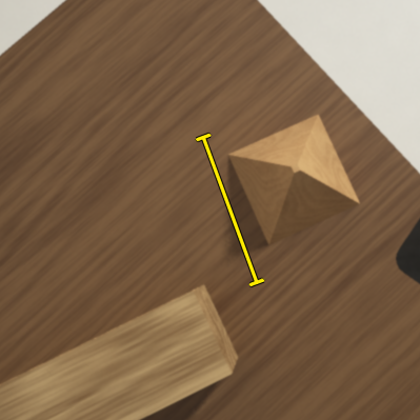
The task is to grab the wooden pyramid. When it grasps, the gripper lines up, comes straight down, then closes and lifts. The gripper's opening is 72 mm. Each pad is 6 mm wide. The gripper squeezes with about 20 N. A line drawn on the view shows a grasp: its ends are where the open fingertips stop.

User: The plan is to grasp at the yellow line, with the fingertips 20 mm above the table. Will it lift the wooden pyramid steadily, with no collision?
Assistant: No.
